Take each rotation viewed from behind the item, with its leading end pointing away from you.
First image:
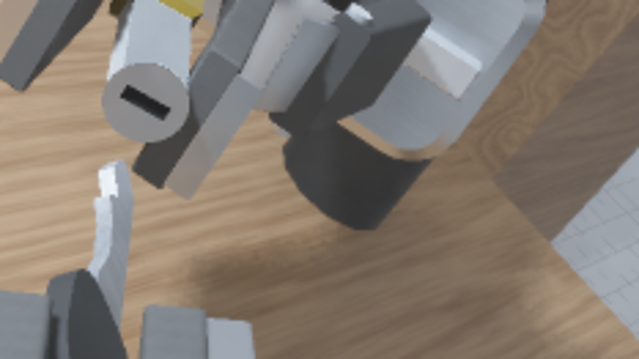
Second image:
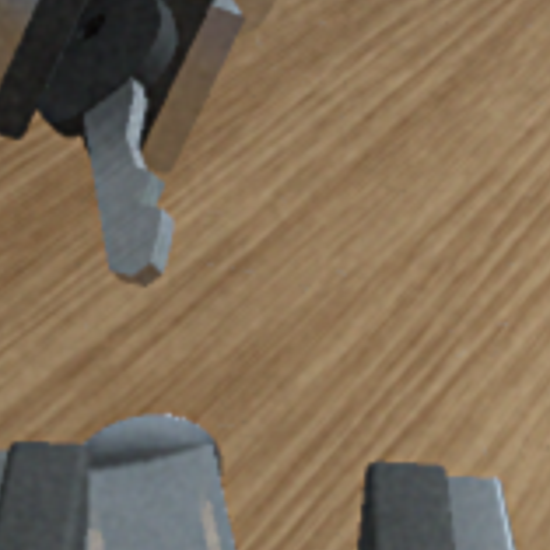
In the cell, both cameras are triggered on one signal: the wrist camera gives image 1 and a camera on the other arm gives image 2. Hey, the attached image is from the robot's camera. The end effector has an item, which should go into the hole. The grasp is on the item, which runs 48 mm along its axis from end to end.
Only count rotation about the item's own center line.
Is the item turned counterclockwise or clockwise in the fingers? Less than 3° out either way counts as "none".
Counterclockwise
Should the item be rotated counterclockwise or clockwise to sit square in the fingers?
Clockwise
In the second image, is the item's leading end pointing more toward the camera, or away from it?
Toward
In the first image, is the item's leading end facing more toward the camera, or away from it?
Away
